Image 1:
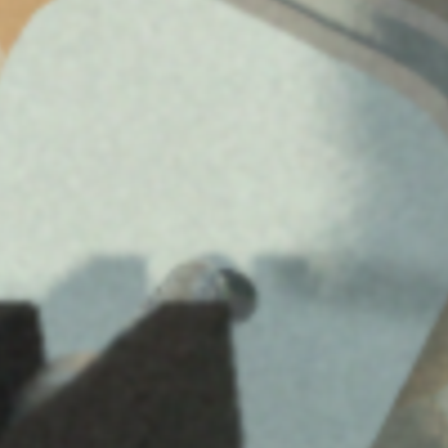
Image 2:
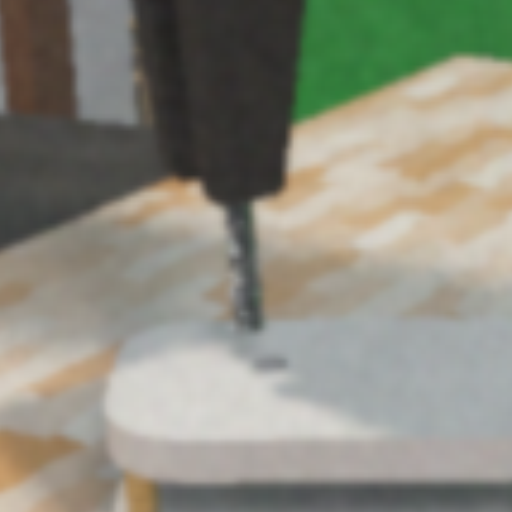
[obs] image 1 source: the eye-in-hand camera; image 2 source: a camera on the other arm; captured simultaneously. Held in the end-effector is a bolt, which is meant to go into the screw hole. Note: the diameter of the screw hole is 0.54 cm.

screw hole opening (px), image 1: [227, 297]
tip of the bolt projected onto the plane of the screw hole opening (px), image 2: [251, 369]
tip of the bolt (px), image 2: [249, 330]
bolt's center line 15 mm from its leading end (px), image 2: [241, 235]
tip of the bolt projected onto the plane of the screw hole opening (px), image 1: [220, 260]
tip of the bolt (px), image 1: [197, 287]
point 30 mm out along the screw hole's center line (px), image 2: [265, 176]

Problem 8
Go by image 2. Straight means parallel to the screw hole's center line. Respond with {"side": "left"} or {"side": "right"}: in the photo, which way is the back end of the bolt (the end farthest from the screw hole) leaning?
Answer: {"side": "left"}

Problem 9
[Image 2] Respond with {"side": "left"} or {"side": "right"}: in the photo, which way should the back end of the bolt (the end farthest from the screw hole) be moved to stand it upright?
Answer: {"side": "right"}
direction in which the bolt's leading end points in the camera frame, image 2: [0.09, 0.92, 0.38]

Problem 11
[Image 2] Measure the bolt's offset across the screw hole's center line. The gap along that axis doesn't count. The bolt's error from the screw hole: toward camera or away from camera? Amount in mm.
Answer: Toward camera, 1.7 mm.
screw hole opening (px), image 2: [270, 364]
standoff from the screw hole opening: 6.5 mm

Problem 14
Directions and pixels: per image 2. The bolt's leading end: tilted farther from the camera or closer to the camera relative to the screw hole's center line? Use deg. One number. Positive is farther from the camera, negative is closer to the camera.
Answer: -2
